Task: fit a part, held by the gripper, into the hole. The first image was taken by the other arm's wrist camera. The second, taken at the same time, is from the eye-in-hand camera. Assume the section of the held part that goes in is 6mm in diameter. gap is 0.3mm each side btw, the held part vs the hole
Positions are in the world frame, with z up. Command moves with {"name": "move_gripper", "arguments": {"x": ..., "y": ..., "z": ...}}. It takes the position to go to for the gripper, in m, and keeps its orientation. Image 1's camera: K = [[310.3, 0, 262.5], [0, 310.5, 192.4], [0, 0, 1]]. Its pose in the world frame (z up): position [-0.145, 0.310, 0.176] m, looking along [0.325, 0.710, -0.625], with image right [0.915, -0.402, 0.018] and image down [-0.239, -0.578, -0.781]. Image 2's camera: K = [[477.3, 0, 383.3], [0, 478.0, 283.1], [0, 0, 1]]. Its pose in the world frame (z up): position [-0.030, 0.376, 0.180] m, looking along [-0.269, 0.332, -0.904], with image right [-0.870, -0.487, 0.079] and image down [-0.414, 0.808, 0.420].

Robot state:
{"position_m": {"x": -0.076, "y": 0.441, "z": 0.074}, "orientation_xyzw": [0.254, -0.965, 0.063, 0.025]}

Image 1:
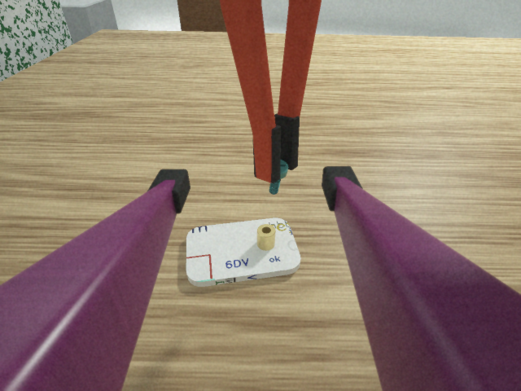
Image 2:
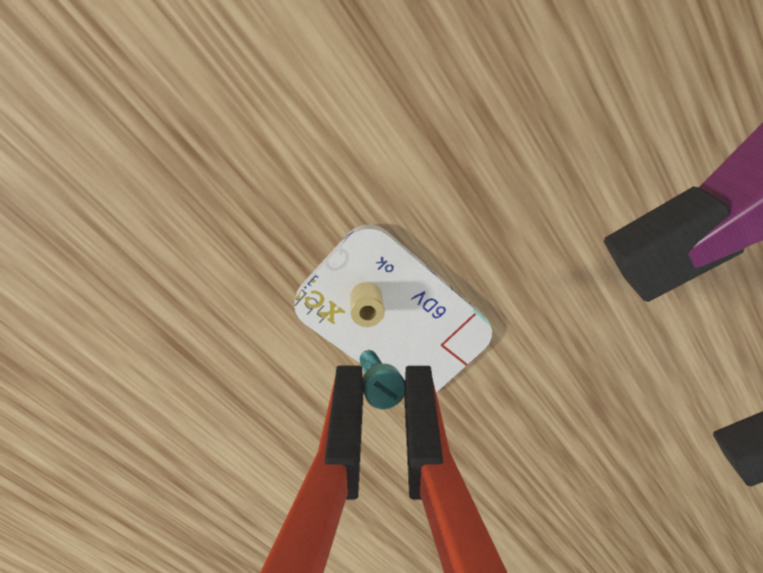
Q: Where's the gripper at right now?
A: {"x": -0.076, "y": 0.441, "z": 0.074}
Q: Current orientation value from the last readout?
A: [0.254, -0.965, 0.063, 0.025]
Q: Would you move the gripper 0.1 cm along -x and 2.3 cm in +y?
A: {"name": "move_gripper", "arguments": {"x": -0.077, "y": 0.464, "z": 0.074}}
